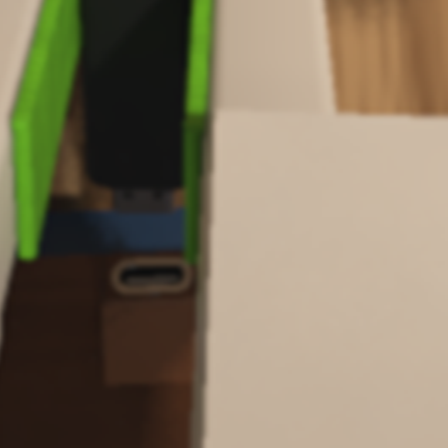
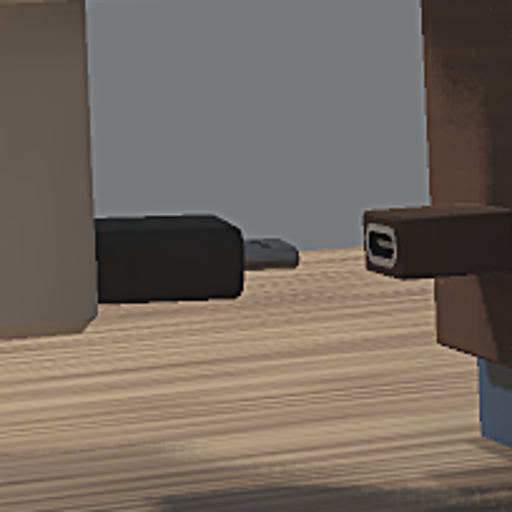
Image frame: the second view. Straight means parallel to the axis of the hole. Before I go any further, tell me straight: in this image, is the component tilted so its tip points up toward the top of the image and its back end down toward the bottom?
No
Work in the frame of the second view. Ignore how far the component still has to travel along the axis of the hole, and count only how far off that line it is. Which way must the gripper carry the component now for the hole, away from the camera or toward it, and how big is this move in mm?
Away from the camera, 0.9 mm.
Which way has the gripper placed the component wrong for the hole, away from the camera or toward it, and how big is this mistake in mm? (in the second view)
Toward the camera, 0.9 mm.
